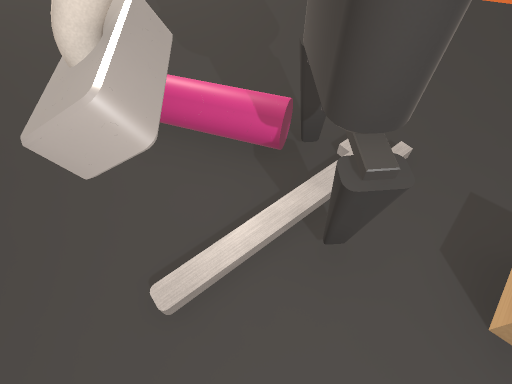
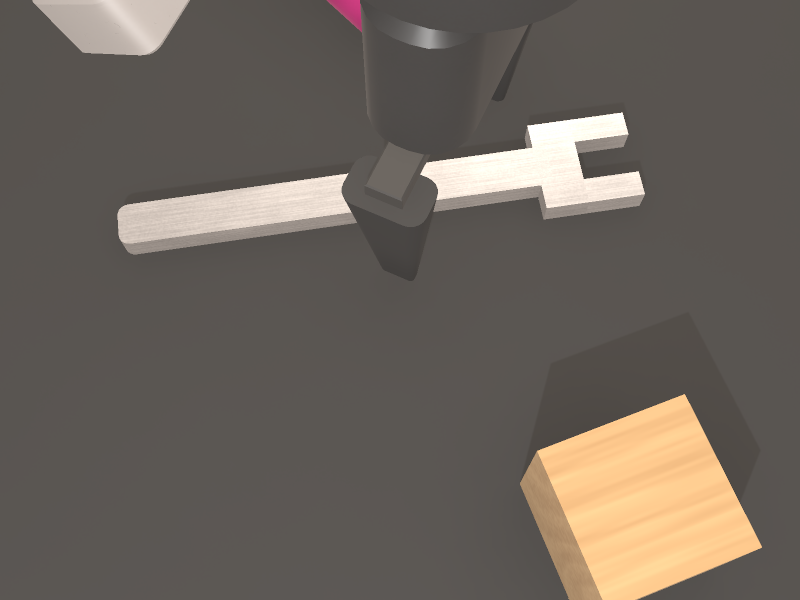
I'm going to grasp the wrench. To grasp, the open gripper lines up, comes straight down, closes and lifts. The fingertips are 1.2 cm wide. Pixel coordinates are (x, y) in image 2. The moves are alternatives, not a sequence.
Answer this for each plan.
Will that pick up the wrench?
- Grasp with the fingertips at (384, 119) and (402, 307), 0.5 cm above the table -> Yes
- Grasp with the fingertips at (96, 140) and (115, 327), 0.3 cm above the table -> No
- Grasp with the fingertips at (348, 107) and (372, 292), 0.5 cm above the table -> Yes
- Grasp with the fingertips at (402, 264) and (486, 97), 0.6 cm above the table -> No
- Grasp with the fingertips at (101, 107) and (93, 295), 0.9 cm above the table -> No
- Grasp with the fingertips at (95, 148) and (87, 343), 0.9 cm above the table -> No
